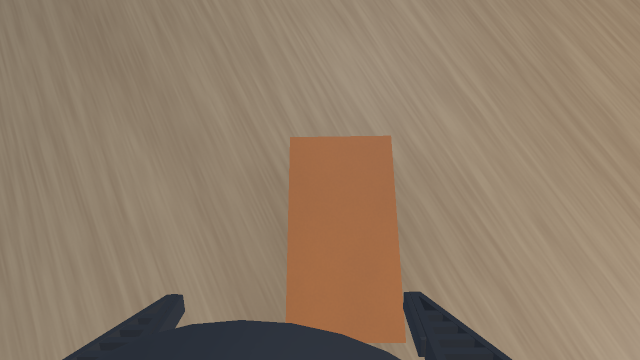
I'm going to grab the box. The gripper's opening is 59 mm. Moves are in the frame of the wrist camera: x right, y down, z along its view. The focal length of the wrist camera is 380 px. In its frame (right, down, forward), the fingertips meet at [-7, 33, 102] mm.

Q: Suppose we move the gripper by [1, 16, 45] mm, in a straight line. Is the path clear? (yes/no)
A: no

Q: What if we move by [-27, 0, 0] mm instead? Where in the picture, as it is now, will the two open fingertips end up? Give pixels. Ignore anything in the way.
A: [83, 302] and [300, 300]

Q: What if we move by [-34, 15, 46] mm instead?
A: [139, 301] and [289, 299]

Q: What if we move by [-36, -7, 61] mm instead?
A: [152, 240] and [288, 238]

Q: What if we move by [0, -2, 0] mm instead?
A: [186, 296] and [404, 294]

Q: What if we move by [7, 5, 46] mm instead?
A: [243, 277] and [394, 275]

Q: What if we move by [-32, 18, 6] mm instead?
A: [79, 356] and [284, 354]

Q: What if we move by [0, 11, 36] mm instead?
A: [219, 300] and [381, 298]
